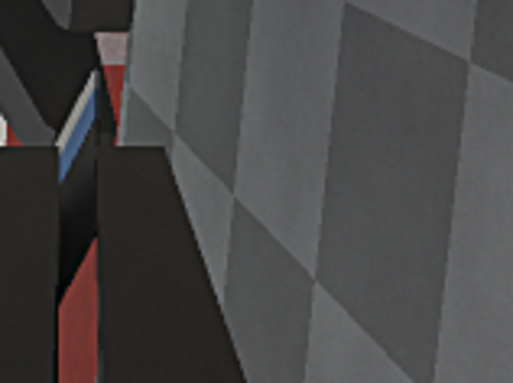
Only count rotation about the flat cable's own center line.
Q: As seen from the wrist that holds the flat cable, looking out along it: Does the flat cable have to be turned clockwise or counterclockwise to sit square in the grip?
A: counterclockwise
